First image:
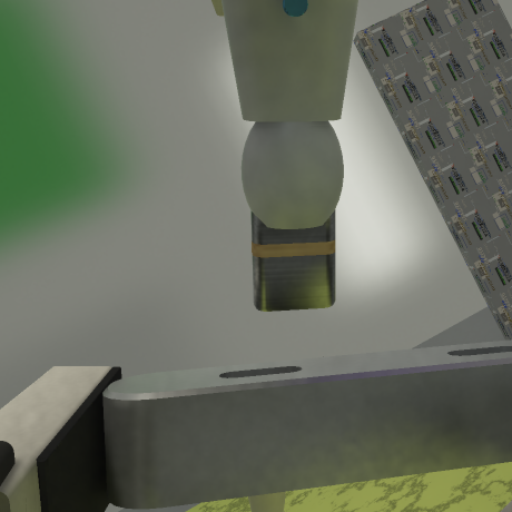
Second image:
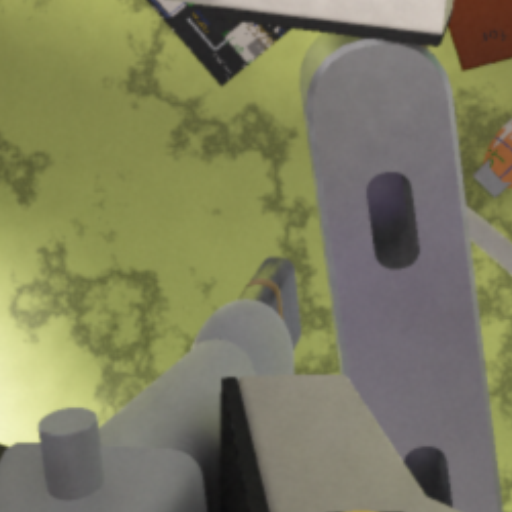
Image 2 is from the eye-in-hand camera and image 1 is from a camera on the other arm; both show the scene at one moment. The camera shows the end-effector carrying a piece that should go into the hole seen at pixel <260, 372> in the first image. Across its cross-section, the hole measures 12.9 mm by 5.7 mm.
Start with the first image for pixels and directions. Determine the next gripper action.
Tilt the piece's rear end 15.7° away from the viewer, pivoting on its tip. Turn it 2.3° anticlockwise, as seen from its rear end. Shift the piece 5.4 mm to the left and 14.8 mm away from the viewer. Then guide it straight in.
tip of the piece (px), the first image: (294, 304)
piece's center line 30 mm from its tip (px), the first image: (291, 86)
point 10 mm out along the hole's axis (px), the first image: (257, 308)
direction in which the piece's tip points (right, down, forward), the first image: [-0.01, 0.97, 0.24]
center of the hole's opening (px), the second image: (393, 221)
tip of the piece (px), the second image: (281, 299)
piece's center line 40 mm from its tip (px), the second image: (182, 467)
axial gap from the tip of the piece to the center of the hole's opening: 11.6 mm
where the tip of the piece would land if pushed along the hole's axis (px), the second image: (277, 266)
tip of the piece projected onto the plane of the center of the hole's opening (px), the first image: (299, 388)

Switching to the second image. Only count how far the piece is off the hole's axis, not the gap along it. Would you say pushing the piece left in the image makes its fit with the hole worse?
Yes

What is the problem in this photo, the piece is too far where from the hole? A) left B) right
A

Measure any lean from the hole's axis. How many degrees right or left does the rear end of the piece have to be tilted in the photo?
15.7° right.

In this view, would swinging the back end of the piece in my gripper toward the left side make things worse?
Yes
